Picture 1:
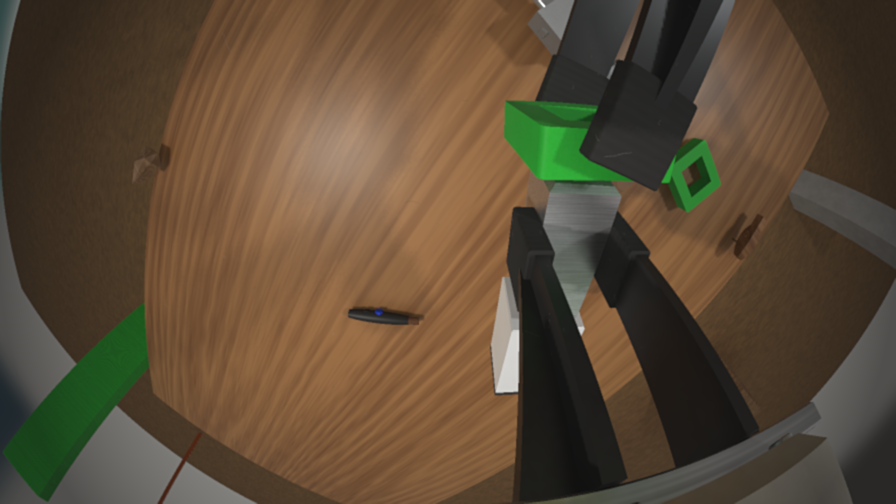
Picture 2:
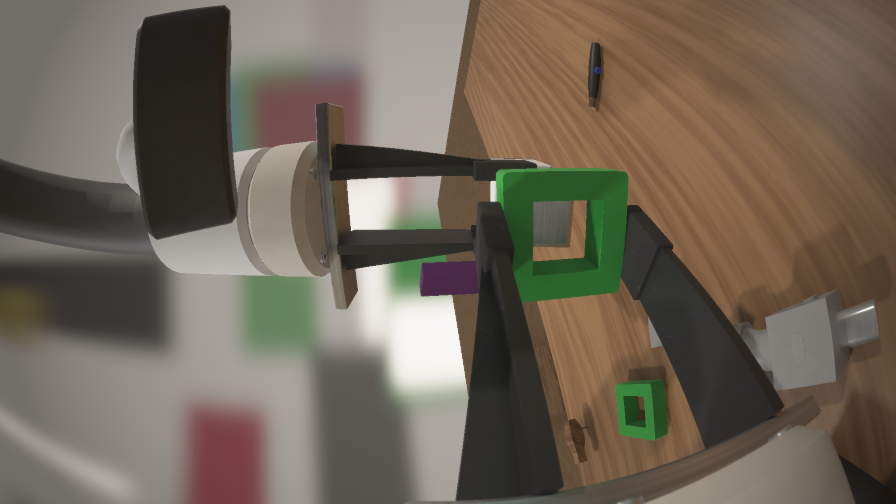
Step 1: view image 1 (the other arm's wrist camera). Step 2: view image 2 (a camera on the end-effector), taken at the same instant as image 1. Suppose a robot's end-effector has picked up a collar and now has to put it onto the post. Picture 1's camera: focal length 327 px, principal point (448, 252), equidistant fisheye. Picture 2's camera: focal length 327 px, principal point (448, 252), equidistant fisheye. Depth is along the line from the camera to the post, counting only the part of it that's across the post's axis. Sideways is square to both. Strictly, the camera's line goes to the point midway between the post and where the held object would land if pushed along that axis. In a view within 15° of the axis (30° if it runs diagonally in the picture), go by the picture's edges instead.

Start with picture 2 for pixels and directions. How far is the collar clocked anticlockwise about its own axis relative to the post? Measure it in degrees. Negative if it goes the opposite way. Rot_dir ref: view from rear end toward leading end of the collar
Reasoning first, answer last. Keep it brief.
Across its leading end, its midline runs from (553, 282) to (555, 168)
Matched to the post, that would run from (550, 283) to (558, 168)
So it's rolled about 3° anticlockwise
So: 3

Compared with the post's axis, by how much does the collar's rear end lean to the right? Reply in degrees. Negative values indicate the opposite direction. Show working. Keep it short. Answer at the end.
Leading end at (555, 227)
10 mm back along its center line: (565, 235)
If it were straight, that would be at (562, 236)
The difference has a component of 3.0 px to the right
At about 2.96 px/mm, that's 3.0 / 2.96 = 1.0 mm
Its rear end leans asin(1.0 / 10) = 6° that way, so its leading end points to the left
So: 6

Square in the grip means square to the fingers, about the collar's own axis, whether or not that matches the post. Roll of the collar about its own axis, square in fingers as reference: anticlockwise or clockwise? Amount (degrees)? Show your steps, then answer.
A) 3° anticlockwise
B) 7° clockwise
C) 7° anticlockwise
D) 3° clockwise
Across its leading end, its midline runs from (553, 282) to (555, 168)
Square in the fingers, that would run from (550, 283) to (558, 168)
So it's rolled about 3° anticlockwise
So: A

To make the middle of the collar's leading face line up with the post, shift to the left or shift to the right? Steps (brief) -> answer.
Leading end at (555, 227), post at (544, 218)
Gap along the axis ≈ 3.4 mm
Pushed straight on, it lands at (553, 225)
Its miss has a component of 10.1 px to the right
Scale that way ≈ 2.7 px/mm
Offset = 10.1 / 2.7 = 3.7 mm
So: left

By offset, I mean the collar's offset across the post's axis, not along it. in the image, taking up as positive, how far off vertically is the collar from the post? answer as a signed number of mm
-2.4 mm

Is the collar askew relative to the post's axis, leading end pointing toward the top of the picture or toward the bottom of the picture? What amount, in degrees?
down, 2°

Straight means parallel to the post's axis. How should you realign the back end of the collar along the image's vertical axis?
Tilt it down
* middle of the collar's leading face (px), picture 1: (581, 155)
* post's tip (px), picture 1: (576, 169)
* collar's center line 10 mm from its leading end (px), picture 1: (584, 124)
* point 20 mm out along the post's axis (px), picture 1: (587, 106)
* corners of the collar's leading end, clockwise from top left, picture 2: (495, 169), (609, 168), (603, 278), (498, 287)
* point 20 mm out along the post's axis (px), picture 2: (556, 234)
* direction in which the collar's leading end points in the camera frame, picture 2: [-0.01, -0.30, 0.95]
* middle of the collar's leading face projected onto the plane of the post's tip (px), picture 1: (579, 165)

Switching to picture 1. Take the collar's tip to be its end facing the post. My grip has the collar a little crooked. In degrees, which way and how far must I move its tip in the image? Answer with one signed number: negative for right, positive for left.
4°

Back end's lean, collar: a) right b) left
b

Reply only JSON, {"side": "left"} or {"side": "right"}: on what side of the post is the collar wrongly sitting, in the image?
{"side": "right"}

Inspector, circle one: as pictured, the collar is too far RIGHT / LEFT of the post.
Right
